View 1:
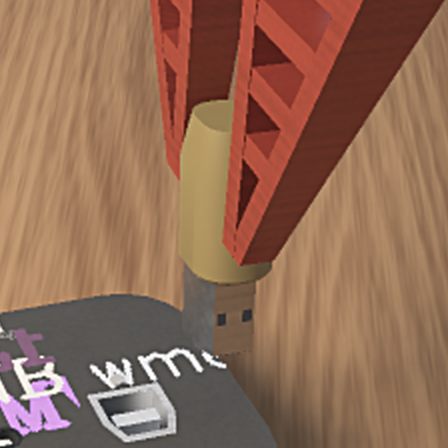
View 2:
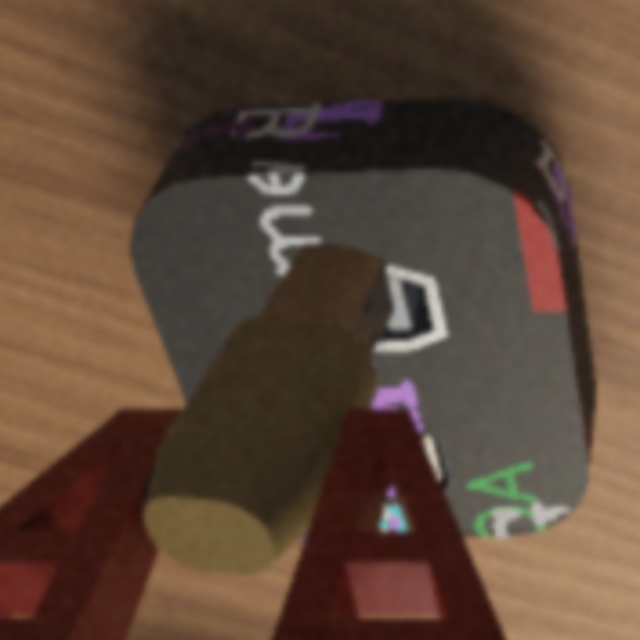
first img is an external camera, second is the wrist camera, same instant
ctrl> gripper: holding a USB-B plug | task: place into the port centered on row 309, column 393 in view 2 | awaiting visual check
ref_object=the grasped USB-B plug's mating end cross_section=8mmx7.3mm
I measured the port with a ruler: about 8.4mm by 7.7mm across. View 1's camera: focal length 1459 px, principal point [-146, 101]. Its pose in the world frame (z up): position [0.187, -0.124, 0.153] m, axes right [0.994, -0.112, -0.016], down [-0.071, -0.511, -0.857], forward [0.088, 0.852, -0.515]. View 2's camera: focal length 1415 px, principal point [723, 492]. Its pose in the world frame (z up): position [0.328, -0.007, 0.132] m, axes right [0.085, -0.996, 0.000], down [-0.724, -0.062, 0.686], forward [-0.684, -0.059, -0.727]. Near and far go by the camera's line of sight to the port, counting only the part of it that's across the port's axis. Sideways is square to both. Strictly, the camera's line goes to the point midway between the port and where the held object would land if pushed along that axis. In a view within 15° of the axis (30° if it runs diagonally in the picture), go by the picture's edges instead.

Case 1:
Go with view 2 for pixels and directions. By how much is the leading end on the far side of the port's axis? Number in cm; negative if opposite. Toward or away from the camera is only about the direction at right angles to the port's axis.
-1.0

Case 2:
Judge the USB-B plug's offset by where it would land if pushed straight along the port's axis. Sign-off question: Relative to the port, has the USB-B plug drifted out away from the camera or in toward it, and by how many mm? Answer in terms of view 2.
In toward the camera, 10 mm

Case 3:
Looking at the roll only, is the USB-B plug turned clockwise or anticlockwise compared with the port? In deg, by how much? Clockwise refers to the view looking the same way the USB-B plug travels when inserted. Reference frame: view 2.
2° clockwise

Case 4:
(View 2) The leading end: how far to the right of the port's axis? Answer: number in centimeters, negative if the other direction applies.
-0.4

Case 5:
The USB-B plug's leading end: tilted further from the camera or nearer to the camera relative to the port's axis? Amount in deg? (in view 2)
4° nearer

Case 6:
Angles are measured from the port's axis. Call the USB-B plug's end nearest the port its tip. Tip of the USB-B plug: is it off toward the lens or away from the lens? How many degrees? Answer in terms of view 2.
Toward the lens, 4°

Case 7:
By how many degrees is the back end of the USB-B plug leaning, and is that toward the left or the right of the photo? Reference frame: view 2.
7°, toward the left.
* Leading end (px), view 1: [220, 340]
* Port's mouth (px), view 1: [136, 412]
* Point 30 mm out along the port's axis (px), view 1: [156, 234]
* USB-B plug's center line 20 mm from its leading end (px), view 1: [226, 207]
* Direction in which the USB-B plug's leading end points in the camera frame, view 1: [0.07, 0.92, 0.39]
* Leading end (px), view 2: [352, 280]
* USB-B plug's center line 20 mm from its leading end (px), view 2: [272, 424]
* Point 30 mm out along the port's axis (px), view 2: [334, 512]
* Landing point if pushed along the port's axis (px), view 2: [373, 216]
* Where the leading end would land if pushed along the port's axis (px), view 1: [212, 400]

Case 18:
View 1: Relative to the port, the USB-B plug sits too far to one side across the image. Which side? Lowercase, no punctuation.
right

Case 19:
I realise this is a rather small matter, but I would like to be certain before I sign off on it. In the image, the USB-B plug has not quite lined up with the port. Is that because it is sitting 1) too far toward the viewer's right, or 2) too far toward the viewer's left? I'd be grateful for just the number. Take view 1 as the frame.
1
